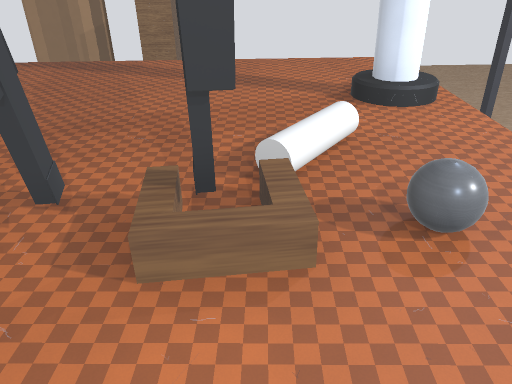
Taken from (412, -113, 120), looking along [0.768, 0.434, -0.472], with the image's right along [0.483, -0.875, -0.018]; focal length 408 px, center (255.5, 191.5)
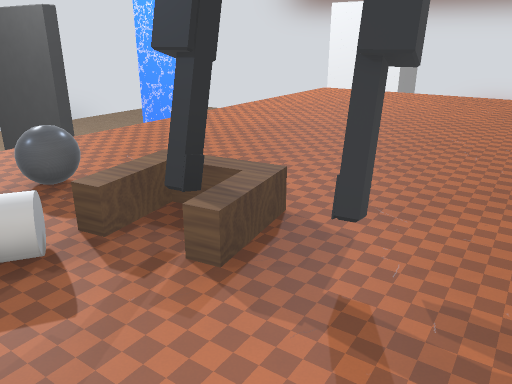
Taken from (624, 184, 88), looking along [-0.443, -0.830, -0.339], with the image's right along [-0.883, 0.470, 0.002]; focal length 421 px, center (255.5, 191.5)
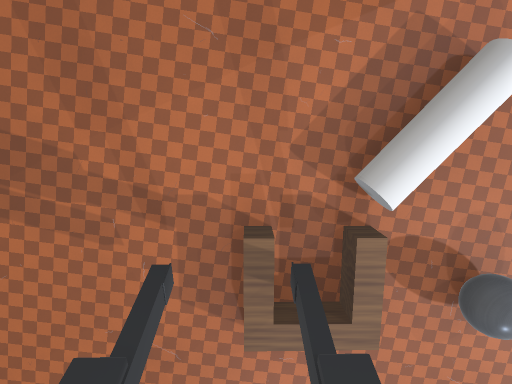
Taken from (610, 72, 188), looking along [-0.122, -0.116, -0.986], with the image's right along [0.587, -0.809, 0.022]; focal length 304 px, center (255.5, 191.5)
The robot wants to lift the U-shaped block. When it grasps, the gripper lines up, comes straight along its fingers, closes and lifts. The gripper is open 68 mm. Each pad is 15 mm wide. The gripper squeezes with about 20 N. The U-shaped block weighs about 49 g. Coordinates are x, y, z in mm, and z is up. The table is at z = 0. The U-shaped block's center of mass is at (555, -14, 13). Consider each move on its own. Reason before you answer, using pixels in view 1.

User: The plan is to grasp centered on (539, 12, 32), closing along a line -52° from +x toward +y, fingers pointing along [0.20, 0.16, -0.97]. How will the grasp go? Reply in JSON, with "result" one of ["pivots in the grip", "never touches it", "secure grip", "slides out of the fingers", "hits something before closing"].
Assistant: Open fingertips: (82, 193) and (228, 181)
Their height above the table: 32 mm
Way in: clear.
Between the pads: nothing. They close 5 mm short of it.
Answer: {"result": "never touches it"}

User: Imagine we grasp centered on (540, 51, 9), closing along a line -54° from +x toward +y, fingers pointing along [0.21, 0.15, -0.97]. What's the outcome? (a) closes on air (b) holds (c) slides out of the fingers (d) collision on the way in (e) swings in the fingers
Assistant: Open fingertips: (43, 213) and (171, 203)
Their height above the table: 9 mm
Way in: a finger hits the U-shaped block at (167, 188).
Answer: d

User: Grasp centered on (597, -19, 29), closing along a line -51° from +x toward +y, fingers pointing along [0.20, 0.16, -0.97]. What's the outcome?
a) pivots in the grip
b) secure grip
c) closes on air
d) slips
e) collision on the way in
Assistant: Open fingertips: (210, 164) and (330, 153)
Their height above the table: 29 mm
Way in: clear.
Between the pads: nothing. They close 3 mm short of it.
Answer: c

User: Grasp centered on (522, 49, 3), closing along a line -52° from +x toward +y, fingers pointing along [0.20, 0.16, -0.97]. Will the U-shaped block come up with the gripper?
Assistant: Open fingertips: (17, 242) and (154, 228)
Their height above the table: 3 mm
Way in: a finger hits the U-shaped block at (148, 205).
Answer: No
